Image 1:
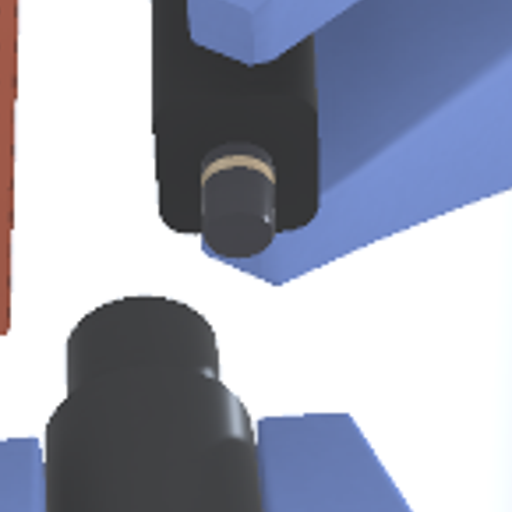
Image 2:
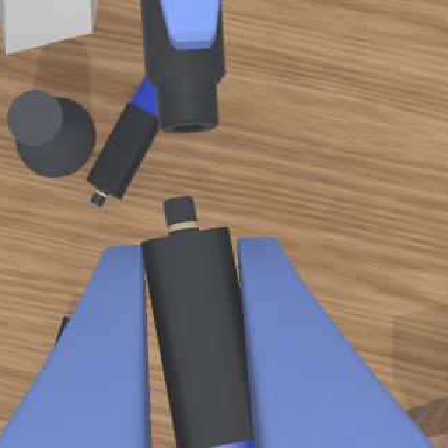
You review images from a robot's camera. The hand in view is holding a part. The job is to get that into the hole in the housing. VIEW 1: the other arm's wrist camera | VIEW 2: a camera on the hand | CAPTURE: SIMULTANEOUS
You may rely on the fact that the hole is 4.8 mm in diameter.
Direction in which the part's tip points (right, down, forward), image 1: [0.00, 0.85, -0.53]
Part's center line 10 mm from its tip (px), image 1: (235, 114)
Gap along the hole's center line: 11.3 mm
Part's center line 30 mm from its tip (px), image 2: (216, 410)
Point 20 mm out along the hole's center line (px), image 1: (122, 122)
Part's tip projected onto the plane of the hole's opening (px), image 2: (172, 120)
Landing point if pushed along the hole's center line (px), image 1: (254, 365)
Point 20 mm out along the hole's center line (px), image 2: (198, 264)
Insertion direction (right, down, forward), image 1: [0.06, 0.78, -0.63]
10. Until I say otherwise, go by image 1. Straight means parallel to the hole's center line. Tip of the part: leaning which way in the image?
Left
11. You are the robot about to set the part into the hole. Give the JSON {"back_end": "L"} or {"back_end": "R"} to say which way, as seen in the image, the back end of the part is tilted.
{"back_end": "R"}
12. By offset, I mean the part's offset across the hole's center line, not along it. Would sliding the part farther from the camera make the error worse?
Yes
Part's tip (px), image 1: (239, 235)
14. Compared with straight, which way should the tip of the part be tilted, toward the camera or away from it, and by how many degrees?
Toward the camera, 6.4°
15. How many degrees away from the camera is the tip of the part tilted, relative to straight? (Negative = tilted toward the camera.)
6.4°
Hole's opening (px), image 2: (189, 128)
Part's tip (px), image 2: (178, 200)
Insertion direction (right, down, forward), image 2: [-0.07, -1.00, 0.02]
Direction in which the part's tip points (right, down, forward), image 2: [-0.18, -0.98, 0.08]
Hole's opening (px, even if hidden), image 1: (140, 347)
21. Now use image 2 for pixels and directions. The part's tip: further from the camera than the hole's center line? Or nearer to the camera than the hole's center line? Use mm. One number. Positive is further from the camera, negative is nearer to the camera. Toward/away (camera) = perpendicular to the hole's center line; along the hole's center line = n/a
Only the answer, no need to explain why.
-6.5
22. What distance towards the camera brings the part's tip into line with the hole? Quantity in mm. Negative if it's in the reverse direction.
-6.5
